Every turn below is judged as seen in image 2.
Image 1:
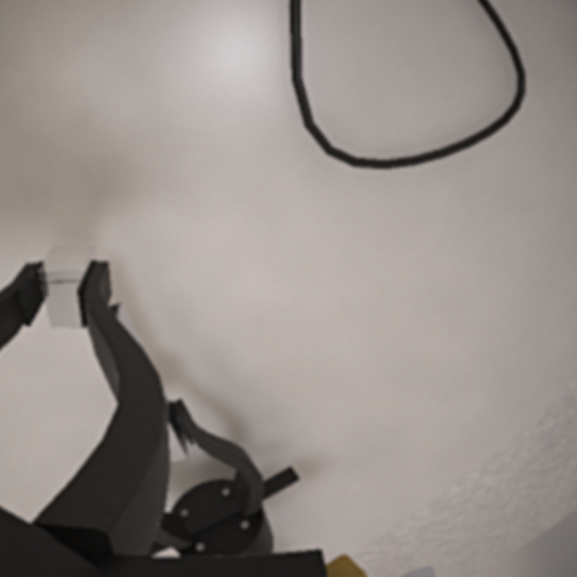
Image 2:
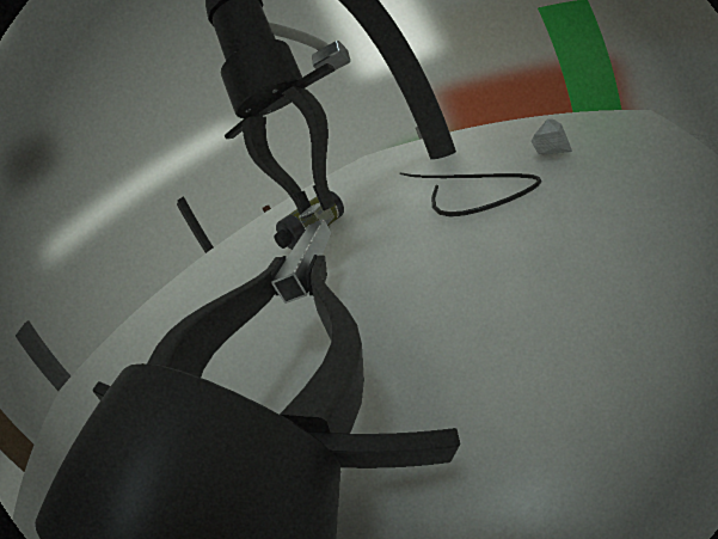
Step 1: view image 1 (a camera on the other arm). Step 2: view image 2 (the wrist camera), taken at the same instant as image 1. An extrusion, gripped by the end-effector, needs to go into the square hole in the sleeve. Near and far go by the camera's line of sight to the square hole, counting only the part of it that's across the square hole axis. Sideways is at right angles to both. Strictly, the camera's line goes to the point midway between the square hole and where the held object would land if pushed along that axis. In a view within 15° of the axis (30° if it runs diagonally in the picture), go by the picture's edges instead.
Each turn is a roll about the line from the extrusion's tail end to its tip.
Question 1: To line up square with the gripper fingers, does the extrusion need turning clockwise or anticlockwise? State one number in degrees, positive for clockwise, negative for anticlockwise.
21
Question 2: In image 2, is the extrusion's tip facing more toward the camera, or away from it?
away
